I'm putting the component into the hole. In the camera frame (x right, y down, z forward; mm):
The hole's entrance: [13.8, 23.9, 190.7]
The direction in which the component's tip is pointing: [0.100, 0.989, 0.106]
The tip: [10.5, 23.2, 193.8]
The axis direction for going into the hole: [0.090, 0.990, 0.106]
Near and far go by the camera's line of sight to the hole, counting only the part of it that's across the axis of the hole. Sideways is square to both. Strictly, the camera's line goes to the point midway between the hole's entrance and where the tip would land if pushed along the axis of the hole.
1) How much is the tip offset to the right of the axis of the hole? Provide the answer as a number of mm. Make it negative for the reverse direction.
-3.3
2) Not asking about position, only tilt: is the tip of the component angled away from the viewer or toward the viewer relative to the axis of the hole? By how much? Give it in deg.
0°
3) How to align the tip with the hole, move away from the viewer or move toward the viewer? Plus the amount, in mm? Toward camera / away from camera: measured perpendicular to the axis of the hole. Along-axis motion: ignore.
toward, 3.1 mm
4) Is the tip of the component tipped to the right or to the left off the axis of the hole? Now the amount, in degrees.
right, 1°
